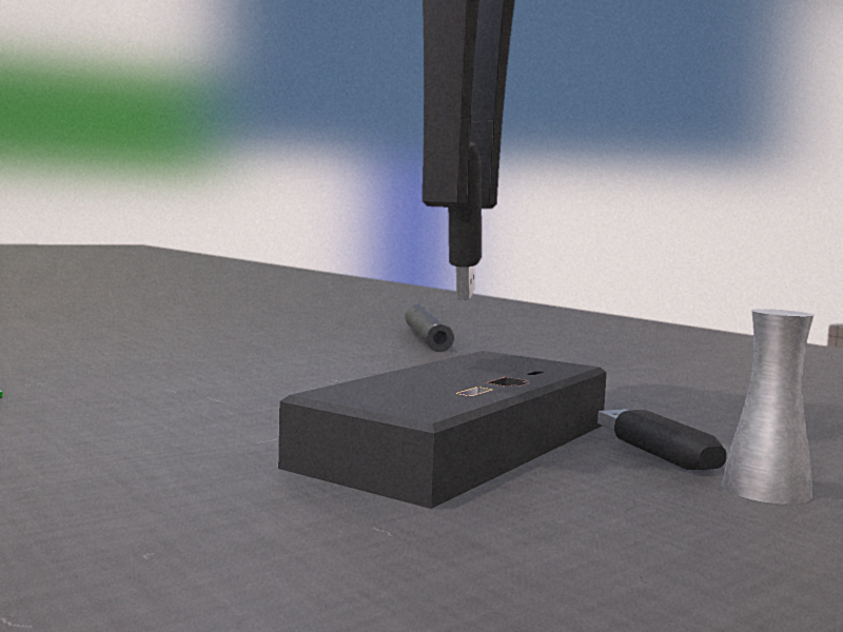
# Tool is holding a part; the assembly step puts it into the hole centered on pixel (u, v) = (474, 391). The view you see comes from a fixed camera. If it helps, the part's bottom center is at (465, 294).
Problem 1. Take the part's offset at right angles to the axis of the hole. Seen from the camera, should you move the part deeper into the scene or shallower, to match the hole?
Shallower

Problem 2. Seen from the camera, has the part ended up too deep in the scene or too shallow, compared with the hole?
Too deep

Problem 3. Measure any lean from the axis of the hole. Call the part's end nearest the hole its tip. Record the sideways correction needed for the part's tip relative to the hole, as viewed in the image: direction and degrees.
Left, 3°

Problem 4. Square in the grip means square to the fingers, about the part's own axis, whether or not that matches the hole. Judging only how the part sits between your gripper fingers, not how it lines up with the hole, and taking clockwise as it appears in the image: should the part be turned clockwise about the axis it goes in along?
Yes

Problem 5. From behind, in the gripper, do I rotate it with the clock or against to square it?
with

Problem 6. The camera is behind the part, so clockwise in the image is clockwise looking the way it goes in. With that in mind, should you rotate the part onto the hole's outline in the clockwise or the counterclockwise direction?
Rotate it in the clockwise direction.

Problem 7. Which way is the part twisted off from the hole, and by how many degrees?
Counterclockwise, 21°

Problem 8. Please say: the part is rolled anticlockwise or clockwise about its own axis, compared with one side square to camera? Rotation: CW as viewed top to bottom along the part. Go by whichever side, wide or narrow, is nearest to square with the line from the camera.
clockwise

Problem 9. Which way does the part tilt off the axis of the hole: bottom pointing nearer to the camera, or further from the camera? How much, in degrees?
13 degrees further

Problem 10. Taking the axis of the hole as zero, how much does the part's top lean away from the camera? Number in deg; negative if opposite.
-13

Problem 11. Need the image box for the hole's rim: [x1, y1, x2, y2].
[456, 387, 492, 396]

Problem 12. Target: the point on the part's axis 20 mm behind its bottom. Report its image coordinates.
(465, 238)

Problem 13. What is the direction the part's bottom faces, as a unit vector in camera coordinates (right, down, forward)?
[0.03, 0.94, 0.33]

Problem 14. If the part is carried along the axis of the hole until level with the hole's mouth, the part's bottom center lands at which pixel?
(462, 361)

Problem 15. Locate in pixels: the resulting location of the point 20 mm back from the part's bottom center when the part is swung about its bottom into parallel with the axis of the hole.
(468, 236)

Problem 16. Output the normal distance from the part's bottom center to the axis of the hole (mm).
50
